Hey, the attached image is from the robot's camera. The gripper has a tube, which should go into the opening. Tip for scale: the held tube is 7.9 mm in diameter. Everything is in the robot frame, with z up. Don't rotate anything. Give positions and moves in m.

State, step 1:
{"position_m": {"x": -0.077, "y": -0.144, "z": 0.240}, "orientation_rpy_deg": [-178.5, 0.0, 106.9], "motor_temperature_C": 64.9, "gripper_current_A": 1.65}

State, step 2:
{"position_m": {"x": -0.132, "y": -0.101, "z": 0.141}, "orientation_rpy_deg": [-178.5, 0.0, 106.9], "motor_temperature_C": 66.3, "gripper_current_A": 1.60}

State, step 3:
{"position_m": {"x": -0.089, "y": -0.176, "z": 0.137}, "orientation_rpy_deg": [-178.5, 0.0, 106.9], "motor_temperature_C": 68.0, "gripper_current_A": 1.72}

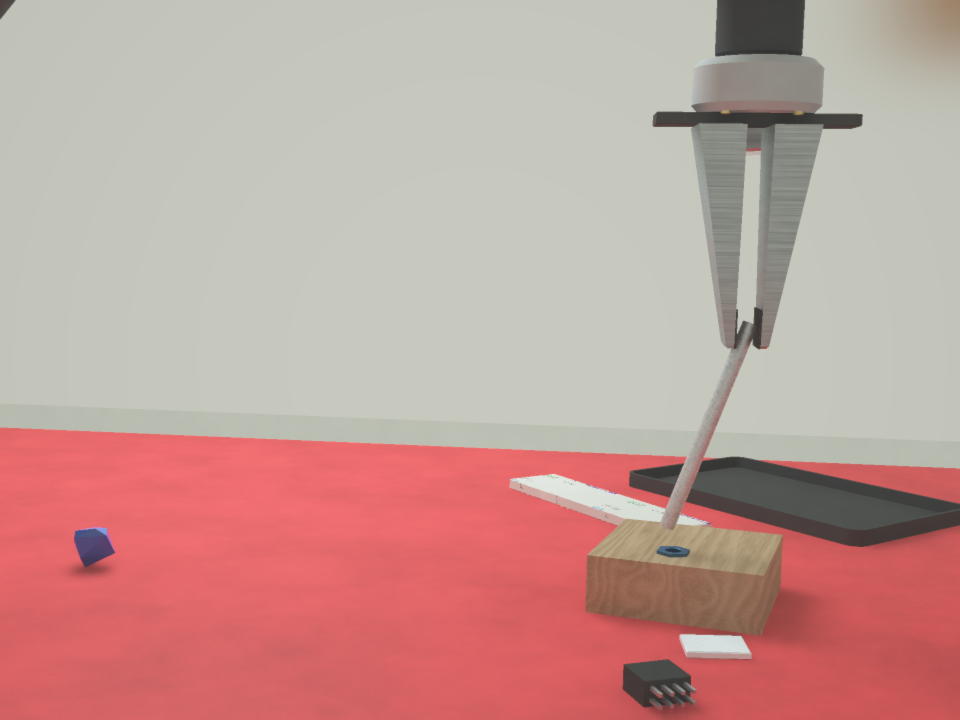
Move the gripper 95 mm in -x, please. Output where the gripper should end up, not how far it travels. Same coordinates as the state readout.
{"x": -0.184, "y": -0.176, "z": 0.137}
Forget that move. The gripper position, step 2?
{"x": -0.132, "y": -0.101, "z": 0.141}
